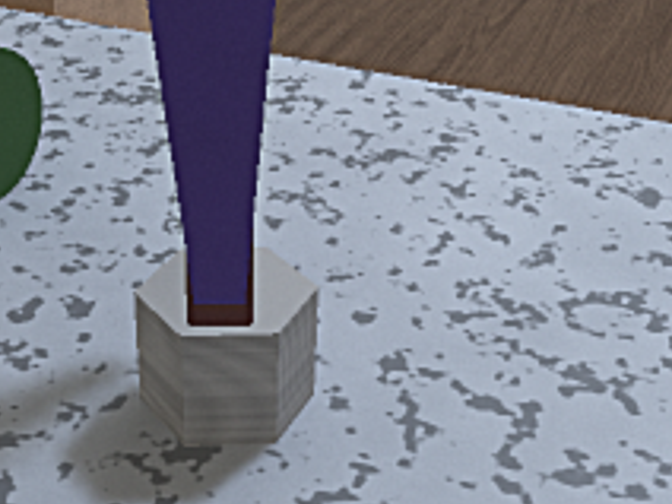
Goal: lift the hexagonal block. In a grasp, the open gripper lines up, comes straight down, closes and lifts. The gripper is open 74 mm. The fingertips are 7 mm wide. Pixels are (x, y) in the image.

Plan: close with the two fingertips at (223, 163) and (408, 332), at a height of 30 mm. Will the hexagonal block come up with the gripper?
No
